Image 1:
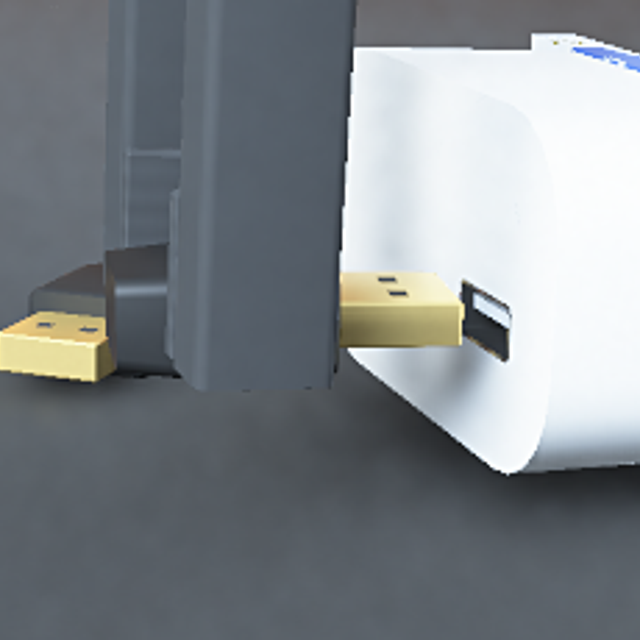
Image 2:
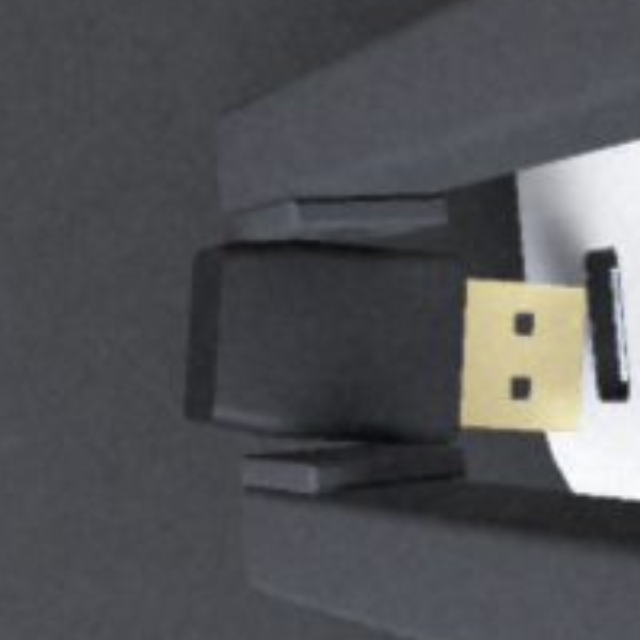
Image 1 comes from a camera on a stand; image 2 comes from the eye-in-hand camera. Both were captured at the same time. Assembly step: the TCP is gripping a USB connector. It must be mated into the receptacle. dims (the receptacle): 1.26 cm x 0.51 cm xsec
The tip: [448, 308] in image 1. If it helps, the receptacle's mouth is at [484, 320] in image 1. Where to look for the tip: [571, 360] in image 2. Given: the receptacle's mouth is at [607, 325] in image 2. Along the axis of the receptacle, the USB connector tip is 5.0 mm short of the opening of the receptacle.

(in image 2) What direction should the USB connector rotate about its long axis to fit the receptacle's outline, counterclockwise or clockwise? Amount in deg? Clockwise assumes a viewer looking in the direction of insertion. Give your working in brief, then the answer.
Across its tip, its midline runs from [567, 432] to [574, 289]
Matched to the receptacle, that would run from [568, 432] to [573, 290]
So it's rolled about 1° clockwise
Answer: Counterclockwise, 1°

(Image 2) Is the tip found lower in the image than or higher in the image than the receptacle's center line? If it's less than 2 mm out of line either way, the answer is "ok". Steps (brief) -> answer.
Tip at [571, 360], receptacle at [607, 325]
Gap along the axis ≈ 5.0 mm
Pushed straight in, it lands at [622, 356]
Its miss has a component of 31.5 px down in the image
Scale that way ≈ 11.66 px/mm
Offset = 31.5 / 11.66 = 2.7 mm
Answer: Lower

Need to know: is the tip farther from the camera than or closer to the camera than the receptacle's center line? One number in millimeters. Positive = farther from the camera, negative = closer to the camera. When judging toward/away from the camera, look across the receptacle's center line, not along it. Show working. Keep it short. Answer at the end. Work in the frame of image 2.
Image 2: tip at [571, 360], receptacle at [607, 325]
Image 1: tip at [448, 308], receptacle at [484, 320]
Let g be the gap along the axis, d the offset away from image 2's camera, and s the offset downward in image 2
s ≈ 2.7 mm
In image 2 it looks 3.3 mm out along the axis: 0.87 g + 0.5 d - 0.01 s = 3.3
In image 1 it looks -1.3 mm across the axis (down is positive): 0.97 d + 0.26 s = -1.3
Solving: g = 5.0 mm, d = -2.1 mm
Answer: -2.1
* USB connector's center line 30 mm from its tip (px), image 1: [134, 309]
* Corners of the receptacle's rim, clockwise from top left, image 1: [462, 281], [510, 310], [507, 360], [460, 329]
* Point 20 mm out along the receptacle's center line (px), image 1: [291, 328]
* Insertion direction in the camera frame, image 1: [0.89, -0.08, 0.45]
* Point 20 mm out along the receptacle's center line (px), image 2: [394, 344]
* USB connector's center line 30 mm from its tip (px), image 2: [230, 336]
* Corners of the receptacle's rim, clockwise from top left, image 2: [586, 256], [615, 250], [629, 397], [599, 398]
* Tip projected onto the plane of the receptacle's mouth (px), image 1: [495, 306]

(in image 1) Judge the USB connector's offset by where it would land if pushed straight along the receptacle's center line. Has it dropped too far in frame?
No

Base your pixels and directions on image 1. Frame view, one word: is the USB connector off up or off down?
up
